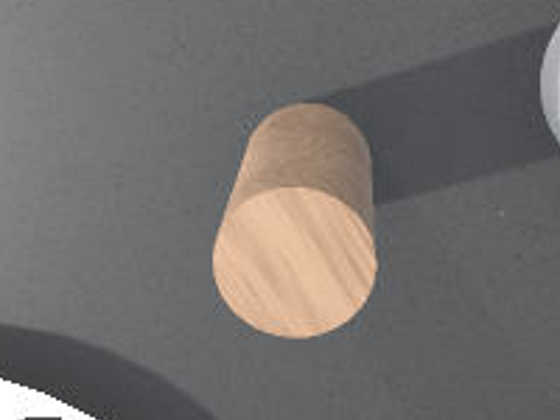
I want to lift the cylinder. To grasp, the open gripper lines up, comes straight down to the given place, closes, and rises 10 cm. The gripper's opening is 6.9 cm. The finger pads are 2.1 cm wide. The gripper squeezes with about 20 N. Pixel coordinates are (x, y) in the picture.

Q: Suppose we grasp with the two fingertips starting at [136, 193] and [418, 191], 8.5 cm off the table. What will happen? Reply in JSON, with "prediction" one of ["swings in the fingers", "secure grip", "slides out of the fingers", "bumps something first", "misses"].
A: {"prediction": "misses"}
